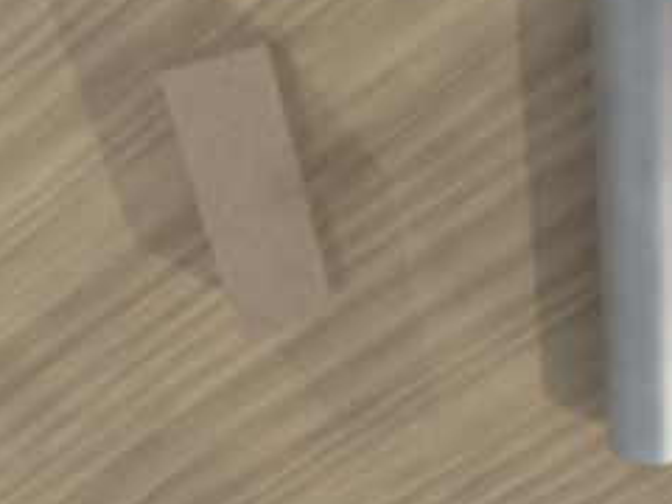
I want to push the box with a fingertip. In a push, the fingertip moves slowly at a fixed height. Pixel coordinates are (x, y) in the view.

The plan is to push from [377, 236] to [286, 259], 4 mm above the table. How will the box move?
It slides, and turns clockwise by about 25° (seen from above).

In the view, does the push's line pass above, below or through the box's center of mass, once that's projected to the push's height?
Below it

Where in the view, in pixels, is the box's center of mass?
[252, 187]

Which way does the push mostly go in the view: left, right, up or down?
left
